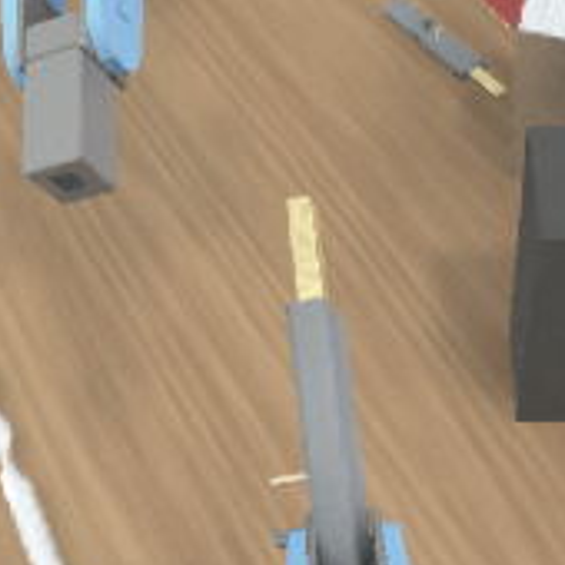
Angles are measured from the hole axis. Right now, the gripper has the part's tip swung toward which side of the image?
Left

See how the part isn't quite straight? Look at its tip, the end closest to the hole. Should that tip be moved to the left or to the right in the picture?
Right

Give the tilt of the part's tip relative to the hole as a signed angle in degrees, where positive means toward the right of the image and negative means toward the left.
-2°

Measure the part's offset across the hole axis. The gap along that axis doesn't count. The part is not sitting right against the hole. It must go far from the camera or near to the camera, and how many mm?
Near to the camera, by 5 mm.

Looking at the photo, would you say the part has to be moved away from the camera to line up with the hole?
No

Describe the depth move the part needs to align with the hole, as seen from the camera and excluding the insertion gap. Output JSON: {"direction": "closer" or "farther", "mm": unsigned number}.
{"direction": "closer", "mm": 5}

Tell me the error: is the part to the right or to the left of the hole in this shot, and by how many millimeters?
To the right, 30 millimeters

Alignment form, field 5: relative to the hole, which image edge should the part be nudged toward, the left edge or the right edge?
Left edge

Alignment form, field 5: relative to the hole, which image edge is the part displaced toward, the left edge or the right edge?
Right edge
